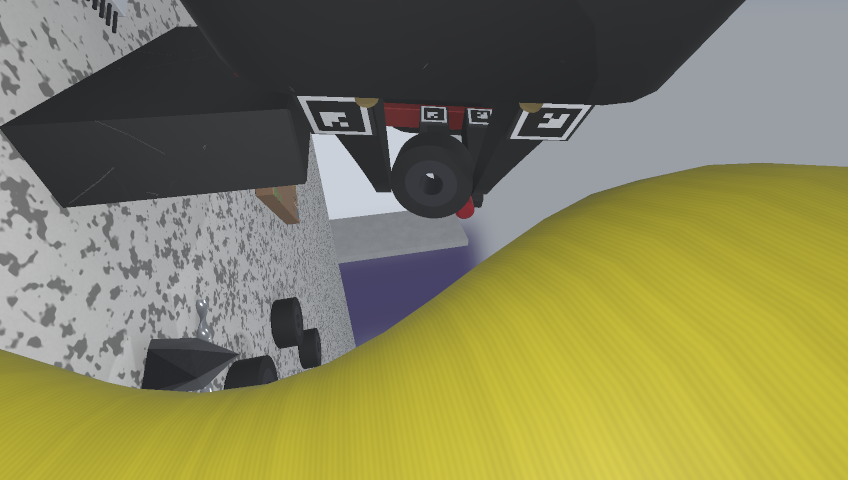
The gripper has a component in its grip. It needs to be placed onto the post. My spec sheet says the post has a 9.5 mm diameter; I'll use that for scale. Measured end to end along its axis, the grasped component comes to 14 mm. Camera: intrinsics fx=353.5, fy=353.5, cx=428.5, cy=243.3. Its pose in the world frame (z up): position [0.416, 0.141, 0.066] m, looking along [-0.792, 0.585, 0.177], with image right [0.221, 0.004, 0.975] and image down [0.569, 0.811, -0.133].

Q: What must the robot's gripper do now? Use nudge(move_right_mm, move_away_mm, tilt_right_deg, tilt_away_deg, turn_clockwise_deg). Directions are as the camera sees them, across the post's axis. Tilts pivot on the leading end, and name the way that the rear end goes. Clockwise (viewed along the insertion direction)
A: nudge(10.5, 26.7, 9, -3, 0)

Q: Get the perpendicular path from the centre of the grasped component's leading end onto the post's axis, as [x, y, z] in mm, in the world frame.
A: [2.9, 24.5, 14.6]

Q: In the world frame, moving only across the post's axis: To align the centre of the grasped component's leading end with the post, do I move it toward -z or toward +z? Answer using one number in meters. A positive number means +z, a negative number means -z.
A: 0.015

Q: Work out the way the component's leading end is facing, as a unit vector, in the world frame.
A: [-0.94, -0.07, 0.34]

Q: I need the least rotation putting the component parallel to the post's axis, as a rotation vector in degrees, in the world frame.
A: [-1, -8, -4]

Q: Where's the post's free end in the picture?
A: (465, 212)

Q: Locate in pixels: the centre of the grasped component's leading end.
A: (434, 168)

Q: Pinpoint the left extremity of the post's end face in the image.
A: (458, 213)

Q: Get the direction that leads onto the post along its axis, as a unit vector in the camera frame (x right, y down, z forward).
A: [-0.02, -0.58, 0.81]

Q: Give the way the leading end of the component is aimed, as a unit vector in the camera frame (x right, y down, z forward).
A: [0.12, -0.64, 0.76]

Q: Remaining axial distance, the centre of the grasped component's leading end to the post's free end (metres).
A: 0.004 m

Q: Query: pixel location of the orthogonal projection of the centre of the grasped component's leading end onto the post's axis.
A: (465, 216)

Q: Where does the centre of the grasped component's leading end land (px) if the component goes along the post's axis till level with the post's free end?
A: (434, 164)
